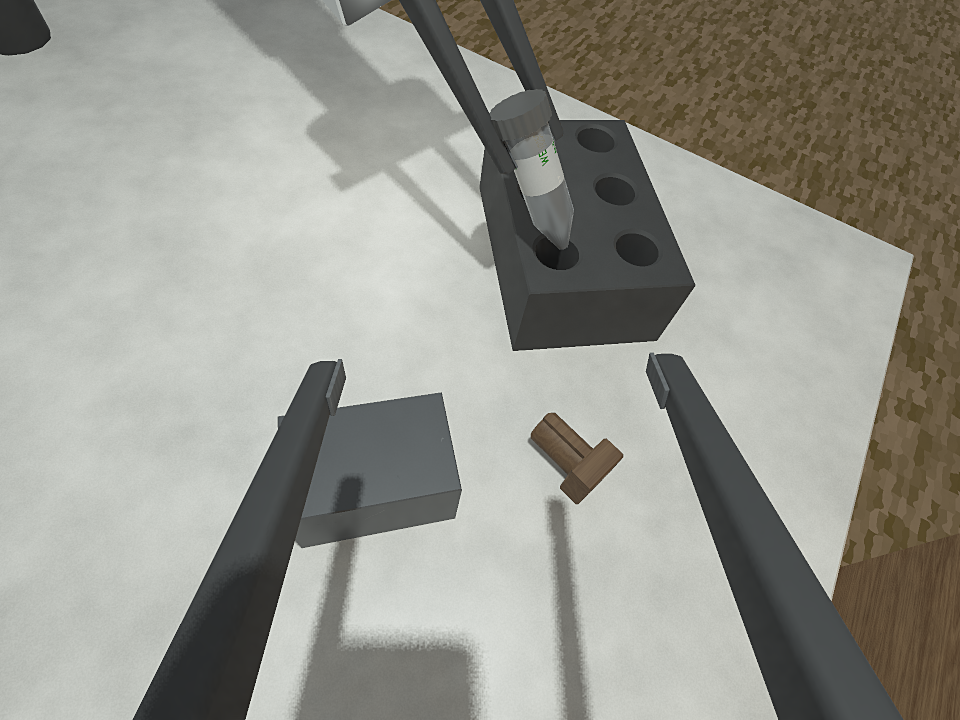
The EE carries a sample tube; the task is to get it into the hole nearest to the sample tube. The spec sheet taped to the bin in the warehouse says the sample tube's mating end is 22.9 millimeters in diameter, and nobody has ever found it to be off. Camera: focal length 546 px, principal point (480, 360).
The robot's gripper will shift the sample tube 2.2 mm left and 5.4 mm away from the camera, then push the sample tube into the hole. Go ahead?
No. Tilt the sample tube's upper end 30° right and 5° toward the camera, pivoting on its tip. Then make that move, and guide it straight in.
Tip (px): (563, 246)
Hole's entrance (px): (557, 250)
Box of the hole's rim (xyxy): [535, 233, 579, 267]
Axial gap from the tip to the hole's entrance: 9.7 mm
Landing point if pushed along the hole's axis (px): (559, 258)
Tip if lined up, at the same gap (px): (561, 238)
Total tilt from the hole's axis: 31°
